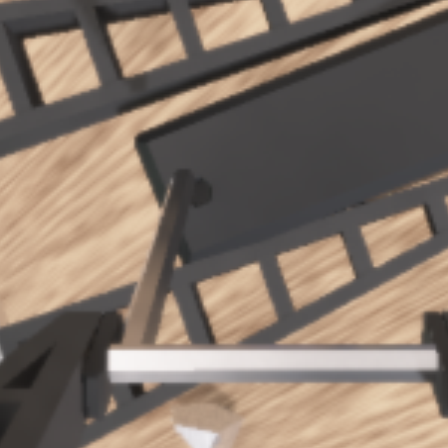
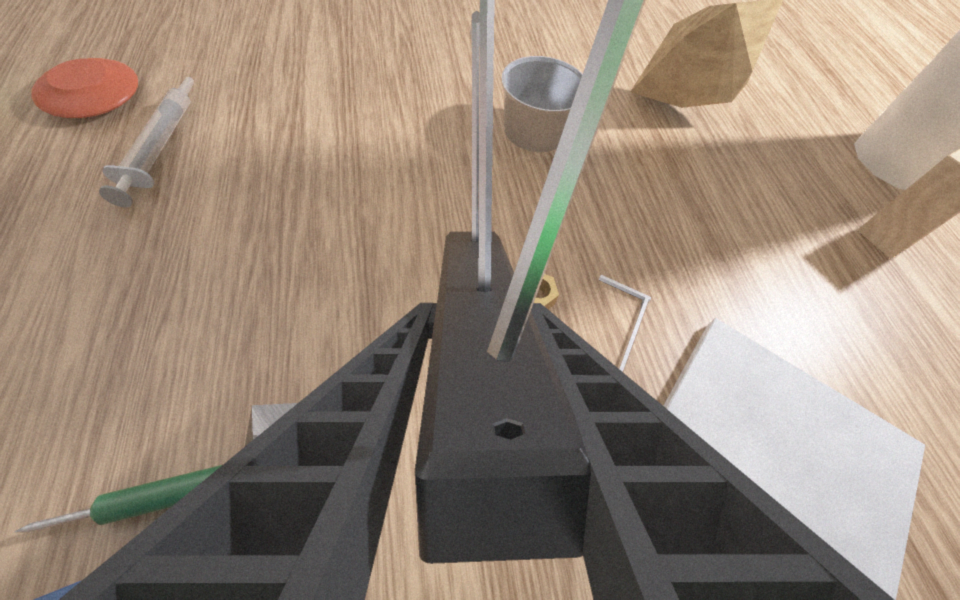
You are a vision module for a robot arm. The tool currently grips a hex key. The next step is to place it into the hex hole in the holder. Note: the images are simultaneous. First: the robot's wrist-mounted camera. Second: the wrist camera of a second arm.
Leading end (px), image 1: (183, 179)
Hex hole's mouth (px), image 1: (198, 191)
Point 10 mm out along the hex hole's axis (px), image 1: (191, 187)
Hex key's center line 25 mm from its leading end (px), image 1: (171, 220)
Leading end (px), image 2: (499, 355)
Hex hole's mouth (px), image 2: (508, 428)
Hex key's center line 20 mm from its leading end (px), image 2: (554, 202)
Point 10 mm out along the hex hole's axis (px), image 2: (510, 362)
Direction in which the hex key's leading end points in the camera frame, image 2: [-0.29, 0.88, 0.36]
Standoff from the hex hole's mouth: 11 mm
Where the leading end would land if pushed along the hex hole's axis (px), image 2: (498, 430)
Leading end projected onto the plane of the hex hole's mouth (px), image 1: (192, 184)
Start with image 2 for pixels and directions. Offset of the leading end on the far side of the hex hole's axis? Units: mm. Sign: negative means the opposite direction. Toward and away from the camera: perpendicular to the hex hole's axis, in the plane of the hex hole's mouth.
-1
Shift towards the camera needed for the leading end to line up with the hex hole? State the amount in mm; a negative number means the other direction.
-1
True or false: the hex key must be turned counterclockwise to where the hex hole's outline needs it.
True
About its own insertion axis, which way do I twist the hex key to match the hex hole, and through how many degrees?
Counterclockwise, through 22 degrees.
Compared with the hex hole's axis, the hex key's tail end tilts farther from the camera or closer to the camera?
Closer
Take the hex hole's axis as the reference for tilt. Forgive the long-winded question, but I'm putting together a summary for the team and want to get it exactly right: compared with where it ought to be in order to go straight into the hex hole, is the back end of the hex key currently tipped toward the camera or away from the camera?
Toward
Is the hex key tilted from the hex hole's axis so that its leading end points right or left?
Left
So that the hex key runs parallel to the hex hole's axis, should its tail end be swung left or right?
Left
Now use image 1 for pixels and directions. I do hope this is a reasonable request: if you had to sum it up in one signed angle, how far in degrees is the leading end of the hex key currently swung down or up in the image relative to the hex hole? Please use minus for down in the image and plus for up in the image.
+16°
